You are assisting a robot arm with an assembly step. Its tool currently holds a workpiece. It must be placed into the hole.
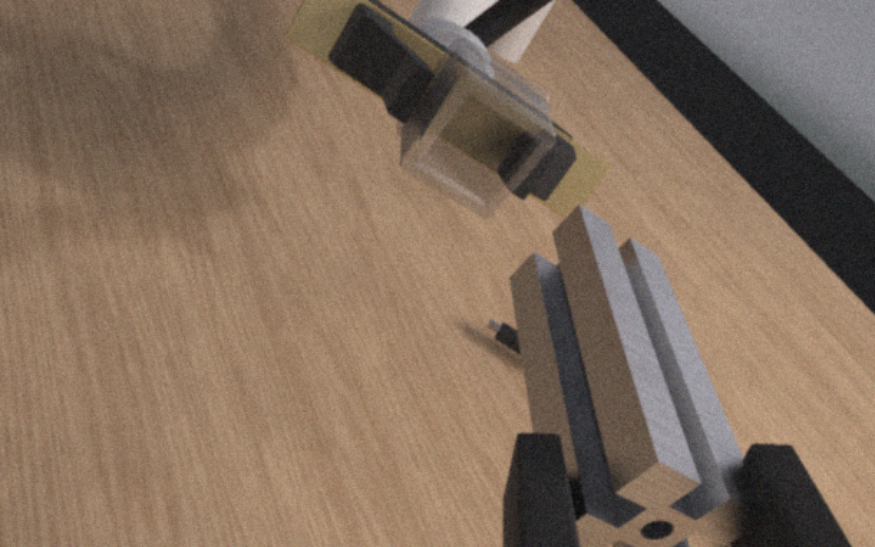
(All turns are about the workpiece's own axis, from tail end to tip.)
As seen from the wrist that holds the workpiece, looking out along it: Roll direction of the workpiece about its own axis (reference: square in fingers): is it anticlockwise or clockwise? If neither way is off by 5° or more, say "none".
Clockwise
